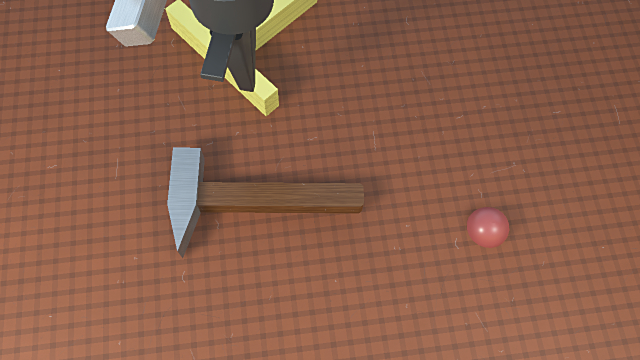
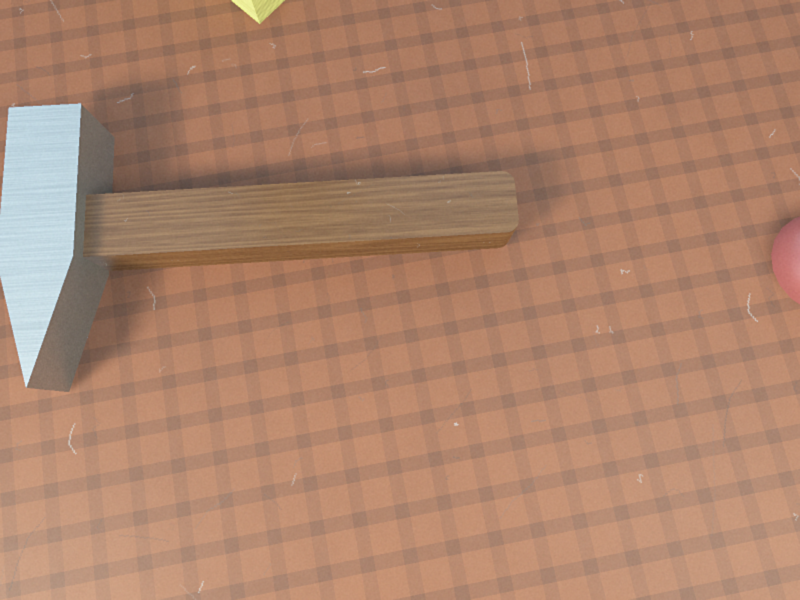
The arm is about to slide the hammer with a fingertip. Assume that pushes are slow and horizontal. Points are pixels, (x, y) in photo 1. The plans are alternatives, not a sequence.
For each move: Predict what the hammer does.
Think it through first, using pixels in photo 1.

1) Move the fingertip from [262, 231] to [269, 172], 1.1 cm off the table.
Center of mass: [194, 193]
Looking along the push, its line passes 6.8 cm right of the center of mass.
Pushing on the right turns it counterclockwise.
Answer: It slides, and turns counterclockwise by about 30° (seen from above).

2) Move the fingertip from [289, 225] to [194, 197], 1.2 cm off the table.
Center of mass: [194, 193]
Looking along the push, its line passes 0.4 cm left of the center of mass.
The fingertip meets that side 74° from head-on, so it slides along it, and the force ends up right of the center of mass.
That turns it counterclockwise.
Answer: It slides, and turns counterclockwise by about 15° (seen from above).

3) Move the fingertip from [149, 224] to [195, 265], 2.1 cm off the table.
Center of mass: [194, 193]
Looking along the push, its line passes 5.0 cm right of the center of mass.
Pushing on the right turns it counterclockwise.
Answer: It slides, and turns counterclockwise by about 10° (seen from above).

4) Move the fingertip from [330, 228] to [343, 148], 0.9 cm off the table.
Center of mass: [194, 193]
Looking along the push, its line passes 13.2 cm right of the center of mass.
Pushing on the right turns it counterclockwise.
Answer: It slides, and turns counterclockwise by about 25° (seen from above).
